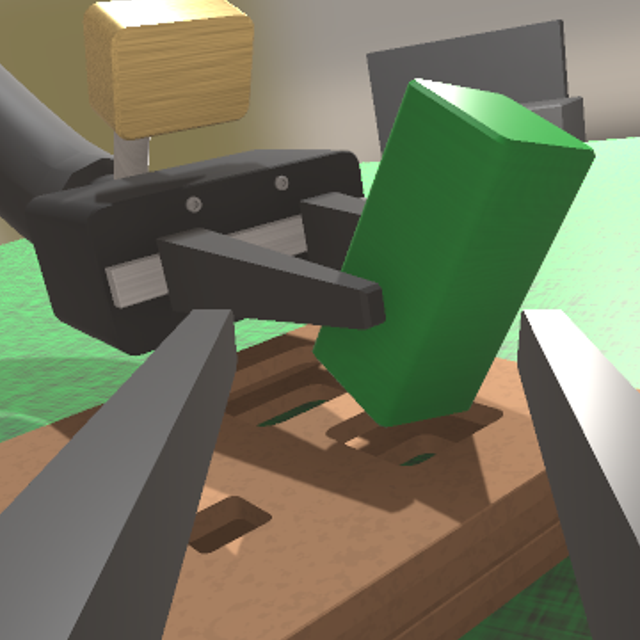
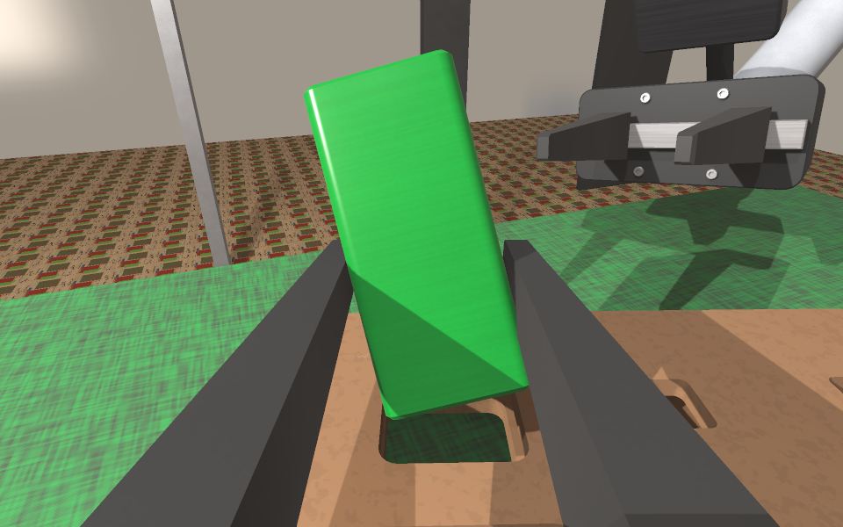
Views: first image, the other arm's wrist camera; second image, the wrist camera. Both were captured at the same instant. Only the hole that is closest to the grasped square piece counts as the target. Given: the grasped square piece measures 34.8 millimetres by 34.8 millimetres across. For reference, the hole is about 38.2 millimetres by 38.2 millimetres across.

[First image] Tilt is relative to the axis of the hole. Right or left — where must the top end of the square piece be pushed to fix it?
It must be pushed to the left.
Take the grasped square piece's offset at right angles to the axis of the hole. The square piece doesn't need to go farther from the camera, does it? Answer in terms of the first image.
No, it doesn't.
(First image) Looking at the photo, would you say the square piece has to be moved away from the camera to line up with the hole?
No
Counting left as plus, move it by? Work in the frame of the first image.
-4.5 mm
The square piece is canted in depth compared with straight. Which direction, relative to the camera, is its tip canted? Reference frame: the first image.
Away from the camera
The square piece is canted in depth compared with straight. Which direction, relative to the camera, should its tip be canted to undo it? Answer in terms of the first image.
Toward the camera
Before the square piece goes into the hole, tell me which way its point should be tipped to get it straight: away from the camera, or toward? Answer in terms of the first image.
Toward
